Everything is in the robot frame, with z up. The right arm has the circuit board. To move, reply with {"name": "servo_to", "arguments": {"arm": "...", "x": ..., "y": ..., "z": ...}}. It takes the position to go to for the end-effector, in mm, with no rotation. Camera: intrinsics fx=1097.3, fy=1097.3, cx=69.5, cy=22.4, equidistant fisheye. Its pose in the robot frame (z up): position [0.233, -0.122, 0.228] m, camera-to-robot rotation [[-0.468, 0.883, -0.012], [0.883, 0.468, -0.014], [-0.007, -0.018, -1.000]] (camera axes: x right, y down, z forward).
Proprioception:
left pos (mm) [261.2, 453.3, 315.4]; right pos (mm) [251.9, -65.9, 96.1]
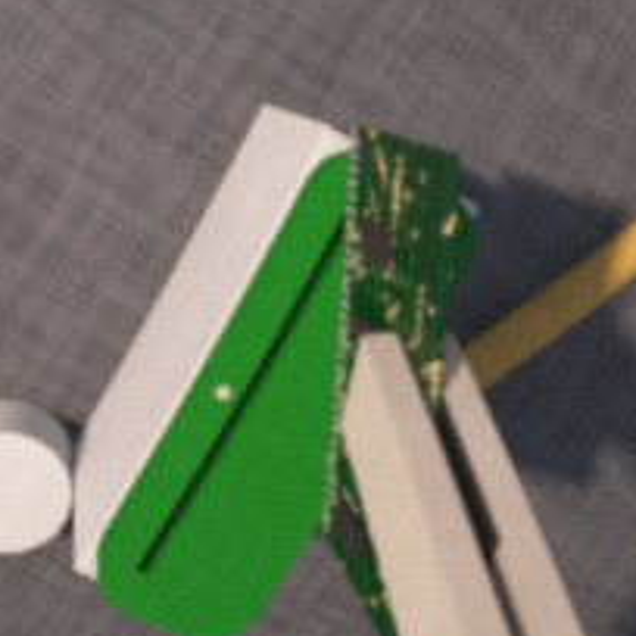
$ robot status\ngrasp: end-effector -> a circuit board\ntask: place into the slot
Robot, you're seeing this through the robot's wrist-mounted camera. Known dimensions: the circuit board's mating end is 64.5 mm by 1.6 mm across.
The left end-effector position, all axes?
[261.2, 453.3, 315.4]

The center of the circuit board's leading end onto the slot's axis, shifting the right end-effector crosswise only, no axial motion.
{"name": "servo_to", "arguments": {"arm": "right", "x": 268.0, "y": -73.5, "z": 96.1}}
